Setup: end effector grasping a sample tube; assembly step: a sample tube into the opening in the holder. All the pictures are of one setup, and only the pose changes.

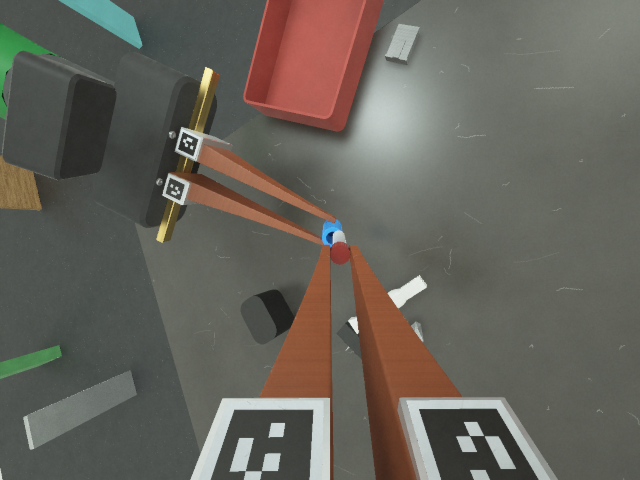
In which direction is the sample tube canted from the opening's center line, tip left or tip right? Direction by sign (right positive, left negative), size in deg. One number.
1
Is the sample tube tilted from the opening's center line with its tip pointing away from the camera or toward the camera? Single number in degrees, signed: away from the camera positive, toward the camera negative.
4
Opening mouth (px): (332, 238)

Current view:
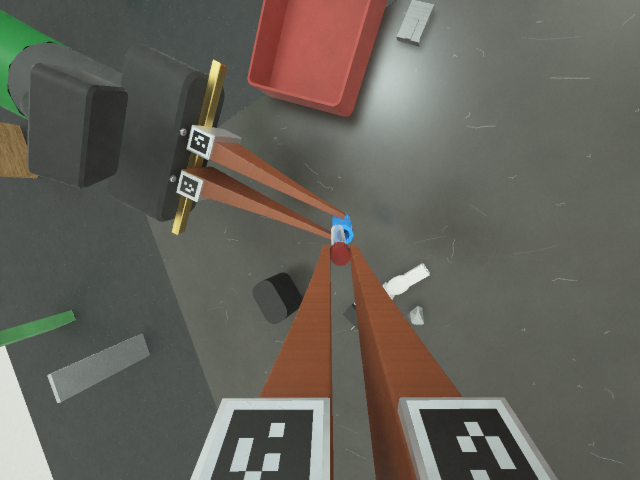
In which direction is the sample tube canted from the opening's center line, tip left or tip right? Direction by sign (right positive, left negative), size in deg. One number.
-1
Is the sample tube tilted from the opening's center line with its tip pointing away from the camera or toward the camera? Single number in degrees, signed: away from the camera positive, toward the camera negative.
4
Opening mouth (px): (343, 235)

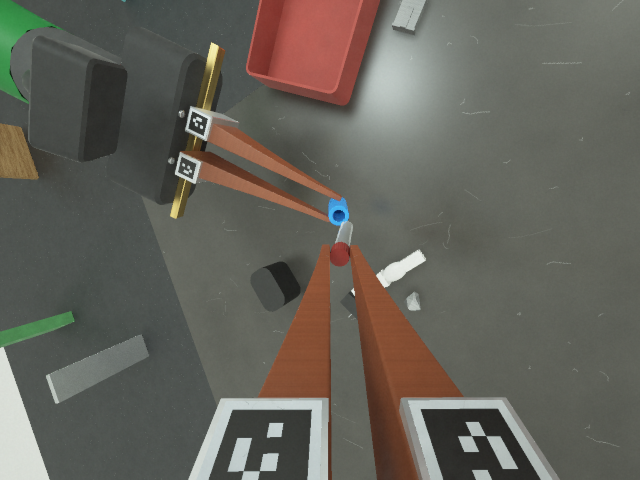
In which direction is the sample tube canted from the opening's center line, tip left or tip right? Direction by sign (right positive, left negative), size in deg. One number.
8
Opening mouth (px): (338, 216)
